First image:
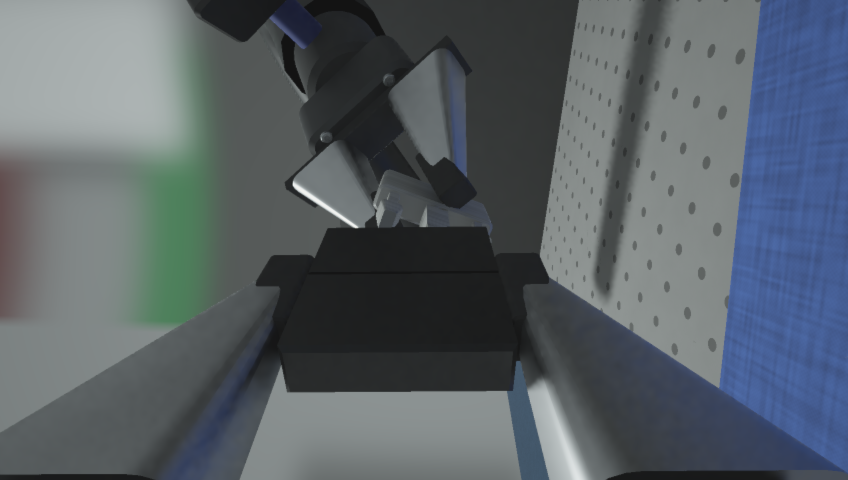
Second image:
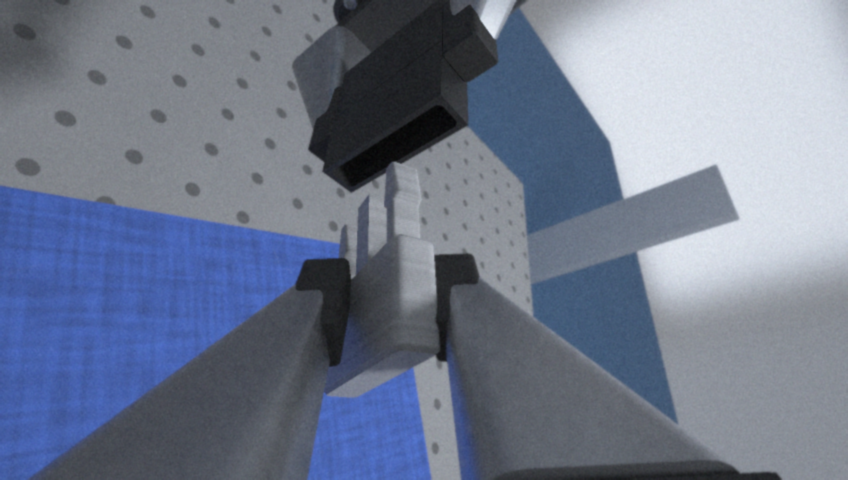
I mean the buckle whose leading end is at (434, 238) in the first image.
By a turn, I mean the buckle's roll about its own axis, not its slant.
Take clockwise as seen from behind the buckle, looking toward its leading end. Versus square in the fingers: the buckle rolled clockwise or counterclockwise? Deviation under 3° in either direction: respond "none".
Clockwise
